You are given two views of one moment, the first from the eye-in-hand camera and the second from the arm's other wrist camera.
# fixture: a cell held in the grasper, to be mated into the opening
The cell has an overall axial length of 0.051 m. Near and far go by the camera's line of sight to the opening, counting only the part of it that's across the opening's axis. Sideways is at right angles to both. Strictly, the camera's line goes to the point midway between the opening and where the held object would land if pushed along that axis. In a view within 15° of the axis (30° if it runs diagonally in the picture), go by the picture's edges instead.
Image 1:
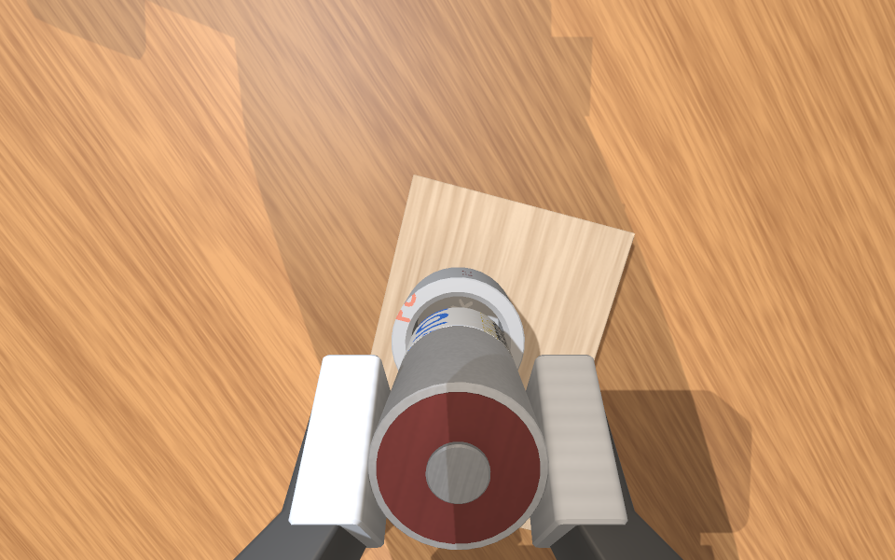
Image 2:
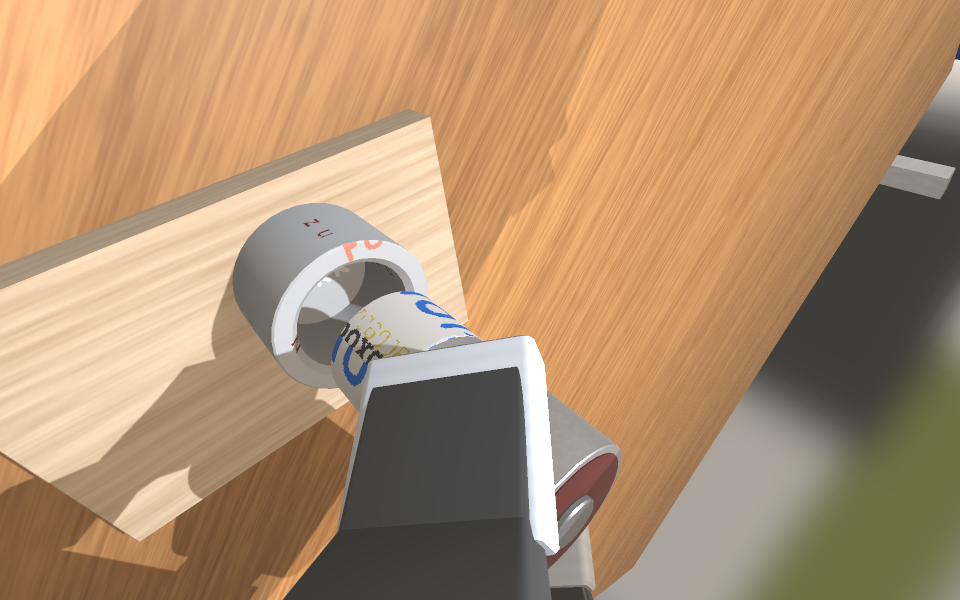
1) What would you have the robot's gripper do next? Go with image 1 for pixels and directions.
It's lined up and straight, so push it straight in.
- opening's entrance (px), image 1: (458, 343)
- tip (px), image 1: (458, 356)
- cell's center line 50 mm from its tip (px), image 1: (458, 470)
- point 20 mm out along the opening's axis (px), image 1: (458, 368)
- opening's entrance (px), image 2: (359, 319)
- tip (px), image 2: (388, 345)
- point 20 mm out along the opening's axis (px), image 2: (407, 366)
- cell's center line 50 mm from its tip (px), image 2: (567, 519)
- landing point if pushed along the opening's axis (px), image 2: (360, 318)
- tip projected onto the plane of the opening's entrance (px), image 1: (458, 342)
